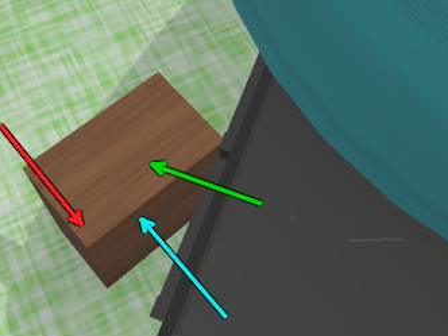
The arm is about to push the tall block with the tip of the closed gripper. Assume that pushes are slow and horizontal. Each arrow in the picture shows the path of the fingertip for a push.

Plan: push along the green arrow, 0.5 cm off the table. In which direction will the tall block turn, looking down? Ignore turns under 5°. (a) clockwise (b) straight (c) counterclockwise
c
